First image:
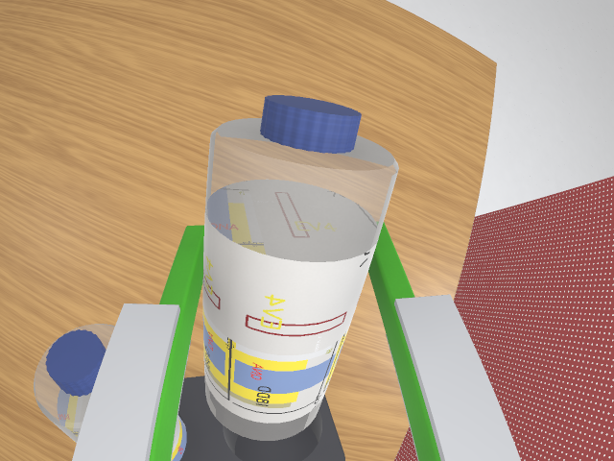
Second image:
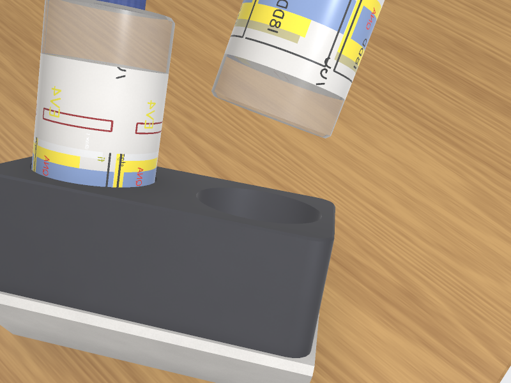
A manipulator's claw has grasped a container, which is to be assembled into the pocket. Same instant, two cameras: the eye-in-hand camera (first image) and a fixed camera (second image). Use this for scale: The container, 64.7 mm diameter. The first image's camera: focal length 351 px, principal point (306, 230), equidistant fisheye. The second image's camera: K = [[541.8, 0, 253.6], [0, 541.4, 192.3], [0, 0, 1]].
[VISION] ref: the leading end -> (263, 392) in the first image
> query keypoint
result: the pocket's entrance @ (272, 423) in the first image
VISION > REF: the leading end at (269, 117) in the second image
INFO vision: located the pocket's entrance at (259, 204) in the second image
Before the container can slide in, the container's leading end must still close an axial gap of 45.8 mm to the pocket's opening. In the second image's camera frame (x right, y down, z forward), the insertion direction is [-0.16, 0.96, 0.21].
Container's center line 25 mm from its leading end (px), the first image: (267, 365)
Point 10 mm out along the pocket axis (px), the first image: (271, 417)
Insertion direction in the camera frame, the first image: [-0.02, 0.82, 0.57]
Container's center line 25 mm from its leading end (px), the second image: (287, 70)
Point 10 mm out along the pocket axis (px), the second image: (262, 185)
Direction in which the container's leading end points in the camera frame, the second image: [-0.35, 0.92, 0.15]
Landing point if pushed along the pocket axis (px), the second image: (255, 203)
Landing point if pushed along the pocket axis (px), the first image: (268, 424)
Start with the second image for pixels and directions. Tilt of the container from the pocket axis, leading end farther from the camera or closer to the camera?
Closer
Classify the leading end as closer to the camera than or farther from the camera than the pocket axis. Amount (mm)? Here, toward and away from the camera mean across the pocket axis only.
0.2 mm farther
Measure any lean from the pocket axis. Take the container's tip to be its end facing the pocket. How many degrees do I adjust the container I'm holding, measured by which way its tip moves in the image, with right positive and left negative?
11°
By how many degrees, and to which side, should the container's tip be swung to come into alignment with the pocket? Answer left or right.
11 degrees, right
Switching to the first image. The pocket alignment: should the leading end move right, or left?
Right
